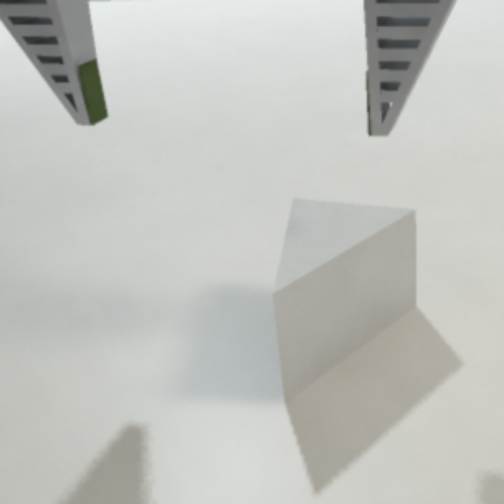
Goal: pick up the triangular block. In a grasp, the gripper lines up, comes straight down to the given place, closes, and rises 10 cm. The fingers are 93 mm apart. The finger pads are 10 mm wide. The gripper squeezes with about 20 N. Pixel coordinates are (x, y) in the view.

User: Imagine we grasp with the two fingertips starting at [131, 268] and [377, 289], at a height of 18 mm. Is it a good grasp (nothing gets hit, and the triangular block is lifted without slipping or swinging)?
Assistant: No
